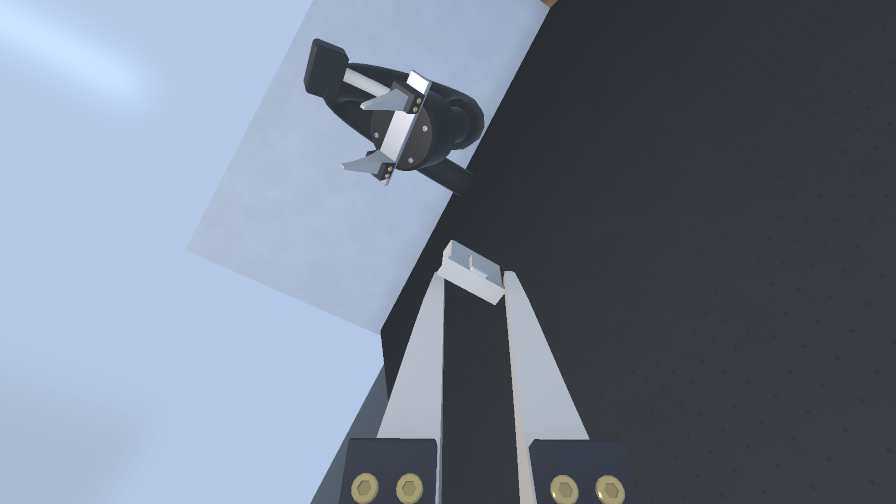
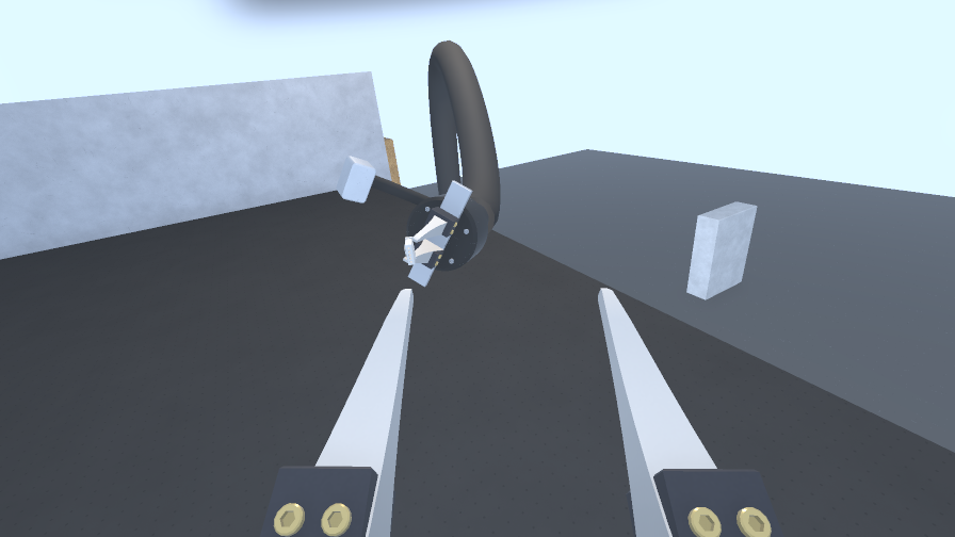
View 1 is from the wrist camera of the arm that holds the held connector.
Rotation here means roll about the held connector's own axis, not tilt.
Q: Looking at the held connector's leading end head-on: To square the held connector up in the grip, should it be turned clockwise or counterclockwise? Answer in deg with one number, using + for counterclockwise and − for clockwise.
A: -32
